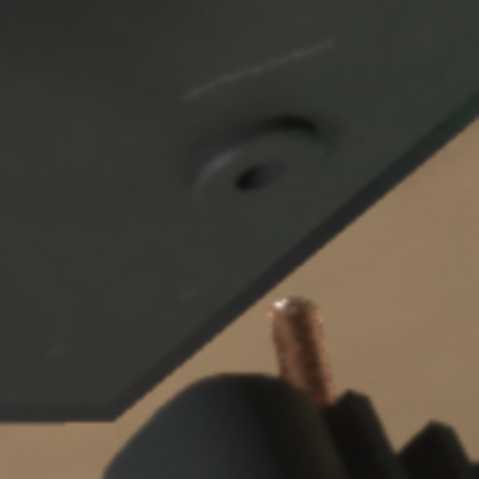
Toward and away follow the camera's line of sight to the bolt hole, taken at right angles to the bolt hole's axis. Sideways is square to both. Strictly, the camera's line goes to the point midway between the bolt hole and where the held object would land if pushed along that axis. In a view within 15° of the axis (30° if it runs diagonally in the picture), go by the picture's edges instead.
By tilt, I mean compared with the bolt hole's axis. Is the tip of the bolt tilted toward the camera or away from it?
away
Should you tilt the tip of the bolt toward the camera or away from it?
toward
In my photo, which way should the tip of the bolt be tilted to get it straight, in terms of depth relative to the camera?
Toward the camera
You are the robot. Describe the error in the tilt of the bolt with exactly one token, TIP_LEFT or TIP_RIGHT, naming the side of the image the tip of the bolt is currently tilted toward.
TIP_RIGHT
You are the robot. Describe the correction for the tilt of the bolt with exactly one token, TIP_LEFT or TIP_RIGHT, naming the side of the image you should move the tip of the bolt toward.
TIP_LEFT
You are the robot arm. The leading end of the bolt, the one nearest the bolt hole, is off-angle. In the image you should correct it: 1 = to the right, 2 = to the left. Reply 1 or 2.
2
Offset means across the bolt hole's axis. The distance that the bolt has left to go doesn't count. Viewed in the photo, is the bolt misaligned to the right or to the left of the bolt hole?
Left
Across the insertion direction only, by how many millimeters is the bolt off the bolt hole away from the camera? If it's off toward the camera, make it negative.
+1.7 mm
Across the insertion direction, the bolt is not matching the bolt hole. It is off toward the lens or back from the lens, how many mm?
Back from the lens, 1.7 mm.
